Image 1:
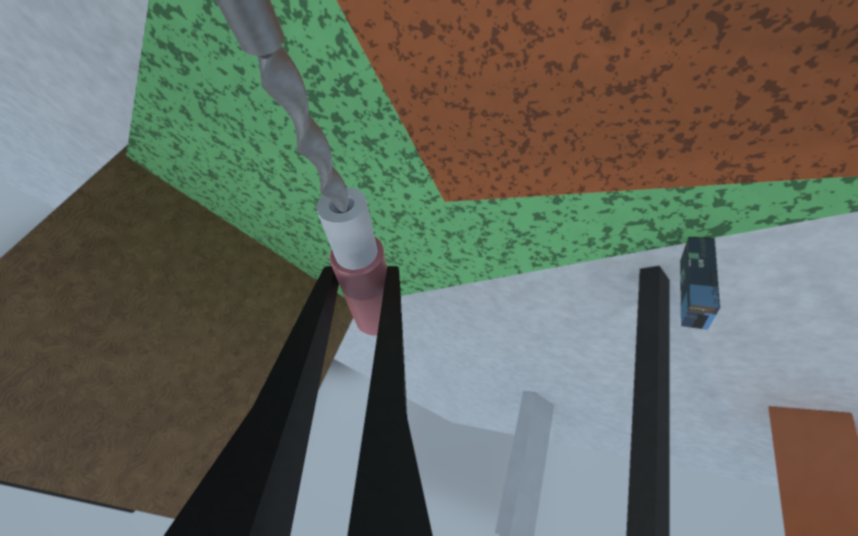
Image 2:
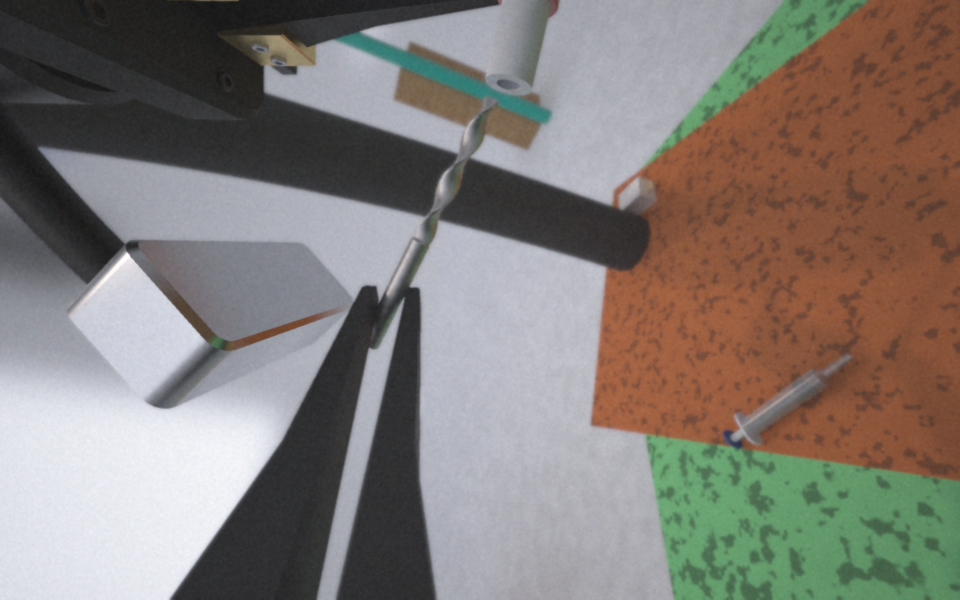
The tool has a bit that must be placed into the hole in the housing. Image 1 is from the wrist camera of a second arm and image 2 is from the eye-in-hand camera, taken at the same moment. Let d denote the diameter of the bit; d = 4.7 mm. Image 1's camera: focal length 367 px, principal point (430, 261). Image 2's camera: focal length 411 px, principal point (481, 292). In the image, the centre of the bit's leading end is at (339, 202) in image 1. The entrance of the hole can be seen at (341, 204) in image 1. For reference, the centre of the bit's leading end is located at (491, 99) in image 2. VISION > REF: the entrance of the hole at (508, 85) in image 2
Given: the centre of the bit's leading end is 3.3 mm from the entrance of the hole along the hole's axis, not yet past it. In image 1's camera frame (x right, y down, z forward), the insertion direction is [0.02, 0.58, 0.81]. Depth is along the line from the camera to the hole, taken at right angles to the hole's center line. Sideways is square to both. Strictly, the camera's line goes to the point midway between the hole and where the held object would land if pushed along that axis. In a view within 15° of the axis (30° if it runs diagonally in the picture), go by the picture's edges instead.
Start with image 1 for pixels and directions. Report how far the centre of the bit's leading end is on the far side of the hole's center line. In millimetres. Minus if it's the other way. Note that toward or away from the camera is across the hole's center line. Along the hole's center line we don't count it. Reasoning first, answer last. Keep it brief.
Image 1: leading end at (339, 202), hole at (341, 204)
Image 2: leading end at (491, 99), hole at (508, 85)
Let g be the gap along the axis, d the offset away from image 1's camera, and s the offset to the right in image 1
s ≈ -0.3 mm
In image 1 it looks 0.3 mm out along the axis: 0.73 g + 0.69 d = 0.3
In image 2 it looks 3.5 mm out along the axis: 0.94 g - 0.16 d + 0.31 s = 3.5
Solving: g = 3.3 mm, d = -3.1 mm
So: -3.1

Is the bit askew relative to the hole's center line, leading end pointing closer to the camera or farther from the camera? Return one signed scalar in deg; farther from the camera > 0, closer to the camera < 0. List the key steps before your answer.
If it were straight, the bit would be seen about 47° from end-on
It's seen about 33° from end-on
Its tail end leans 47 - 33 = 14° closer to the camera, so its leading end points farther from the camera
So: 14

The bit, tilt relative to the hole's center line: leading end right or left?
right
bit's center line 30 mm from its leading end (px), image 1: (279, 75)
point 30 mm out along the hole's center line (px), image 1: (294, 51)
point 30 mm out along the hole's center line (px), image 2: (477, 224)
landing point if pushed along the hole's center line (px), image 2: (495, 84)
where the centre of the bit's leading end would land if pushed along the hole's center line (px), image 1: (343, 214)

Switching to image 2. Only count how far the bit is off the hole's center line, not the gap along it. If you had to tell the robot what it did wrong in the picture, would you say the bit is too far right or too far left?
I'd say it's too far left.

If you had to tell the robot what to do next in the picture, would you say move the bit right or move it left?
I'd say move it right.
